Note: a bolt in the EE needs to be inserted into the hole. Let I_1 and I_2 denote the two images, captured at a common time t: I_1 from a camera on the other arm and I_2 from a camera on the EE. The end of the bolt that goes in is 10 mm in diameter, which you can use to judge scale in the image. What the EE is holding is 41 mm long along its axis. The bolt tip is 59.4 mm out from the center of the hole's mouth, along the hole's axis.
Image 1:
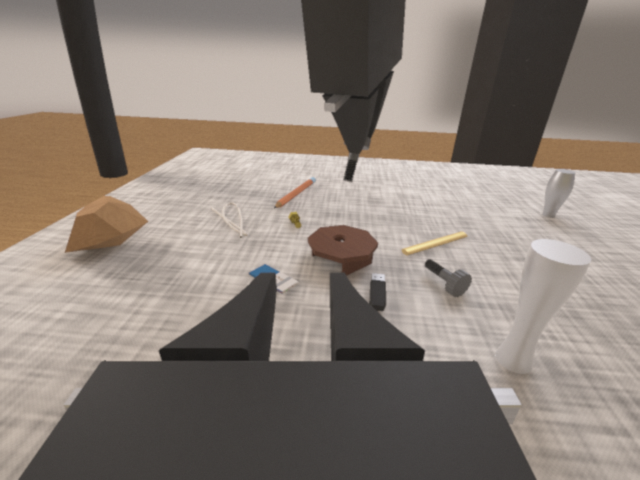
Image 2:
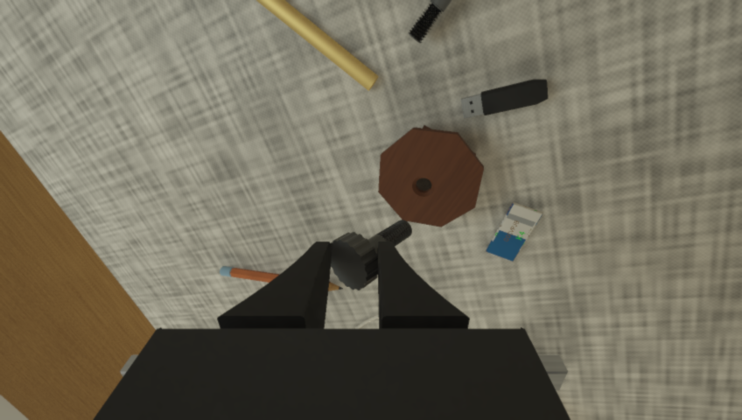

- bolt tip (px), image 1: (347, 181)
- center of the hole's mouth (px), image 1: (339, 237)
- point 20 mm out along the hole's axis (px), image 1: (341, 219)
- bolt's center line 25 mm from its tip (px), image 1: (354, 154)
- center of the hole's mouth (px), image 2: (423, 186)
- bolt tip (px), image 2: (404, 228)
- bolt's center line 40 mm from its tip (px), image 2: (348, 263)
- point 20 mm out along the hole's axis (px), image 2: (418, 199)
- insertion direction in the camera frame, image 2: [0.27, -0.46, 0.84]
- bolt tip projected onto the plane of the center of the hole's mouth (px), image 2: (420, 182)
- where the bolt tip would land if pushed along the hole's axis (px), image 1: (343, 237)
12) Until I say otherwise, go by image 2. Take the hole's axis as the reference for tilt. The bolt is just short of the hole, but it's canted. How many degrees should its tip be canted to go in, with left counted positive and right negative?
+26°
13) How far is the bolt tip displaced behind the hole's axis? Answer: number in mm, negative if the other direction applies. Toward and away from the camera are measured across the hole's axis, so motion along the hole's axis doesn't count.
-2.5
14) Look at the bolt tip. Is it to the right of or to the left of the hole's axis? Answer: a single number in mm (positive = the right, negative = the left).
-2.4
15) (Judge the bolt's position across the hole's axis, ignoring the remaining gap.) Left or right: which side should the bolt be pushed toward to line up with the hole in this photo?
right
